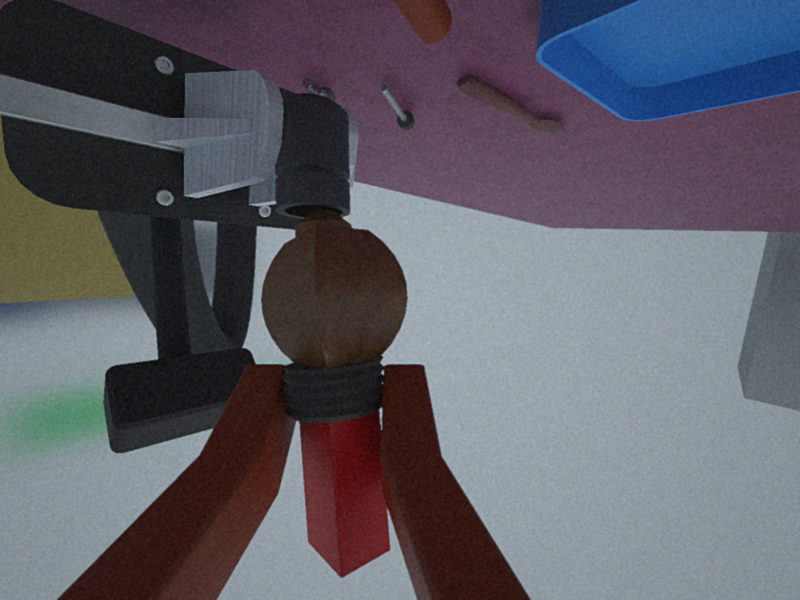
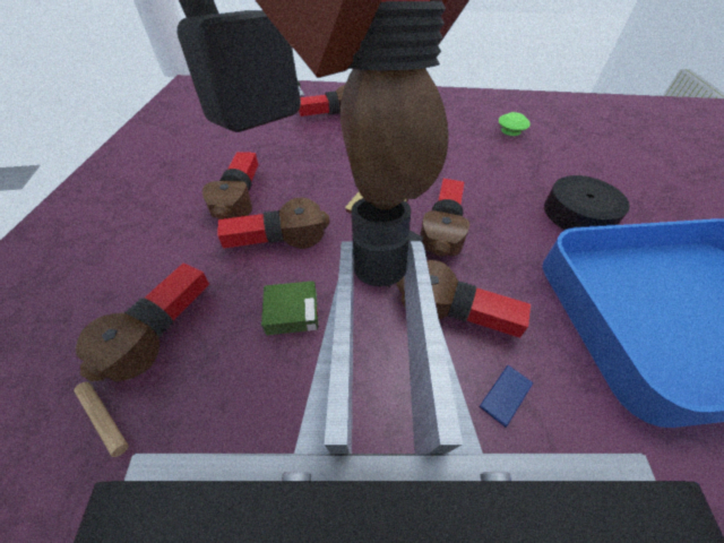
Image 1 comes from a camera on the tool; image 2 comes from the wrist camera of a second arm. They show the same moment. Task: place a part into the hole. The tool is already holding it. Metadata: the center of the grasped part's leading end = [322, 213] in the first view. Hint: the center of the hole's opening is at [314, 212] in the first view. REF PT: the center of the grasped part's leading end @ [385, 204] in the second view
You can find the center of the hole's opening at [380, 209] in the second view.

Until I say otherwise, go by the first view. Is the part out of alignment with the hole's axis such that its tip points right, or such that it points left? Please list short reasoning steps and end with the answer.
Tip at [322, 213]
50 mm back along its center line: [338, 425]
If it were straight, that would be at [327, 422]
The difference has a component of 11.0 px right
At about 4.31 px/mm, that's 11.0 / 4.31 = 2.6 mm
Its rear end leans asin(2.6 / 50) = 3° that way, so its tip points left
Answer: Left
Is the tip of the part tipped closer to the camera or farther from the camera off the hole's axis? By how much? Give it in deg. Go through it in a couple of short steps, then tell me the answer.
If it were straight, the part would be seen about 77° from end-on
It's seen about 73° from end-on
Its rear end leans 77 - 73 = 4° closer to the camera, so its tip points farther from the camera
Answer: Farther, 4°
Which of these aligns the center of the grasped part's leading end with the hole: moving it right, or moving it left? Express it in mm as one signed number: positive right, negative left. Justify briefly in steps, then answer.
Tip at [322, 213], hole at [314, 212]
Gap along the axis ≈ 0.4 mm
Pushed straight in, it lands at [322, 211]
Its miss has a component of 8.6 px right
Scale that way ≈ 4.32 px/mm
Offset = 8.6 / 4.32 = 2.0 mm
Answer: -2.0
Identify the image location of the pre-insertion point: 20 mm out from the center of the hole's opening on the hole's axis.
[316, 296]
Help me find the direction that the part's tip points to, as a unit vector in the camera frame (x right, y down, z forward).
[-0.08, -1.00, 0.03]
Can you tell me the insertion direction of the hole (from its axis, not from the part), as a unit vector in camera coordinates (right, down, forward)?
[-0.02, -1.00, -0.03]
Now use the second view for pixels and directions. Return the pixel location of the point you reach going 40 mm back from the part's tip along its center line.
[389, 37]
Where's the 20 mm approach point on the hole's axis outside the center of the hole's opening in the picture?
[381, 139]
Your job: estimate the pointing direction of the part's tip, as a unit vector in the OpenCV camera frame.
[0.02, 0.81, 0.59]
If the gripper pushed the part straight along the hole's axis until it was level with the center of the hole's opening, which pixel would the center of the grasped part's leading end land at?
[385, 206]
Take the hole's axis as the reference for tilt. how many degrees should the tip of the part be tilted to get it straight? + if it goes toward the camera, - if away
-5°
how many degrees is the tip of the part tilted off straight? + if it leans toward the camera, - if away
+5°
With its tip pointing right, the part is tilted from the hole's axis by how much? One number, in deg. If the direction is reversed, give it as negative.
0
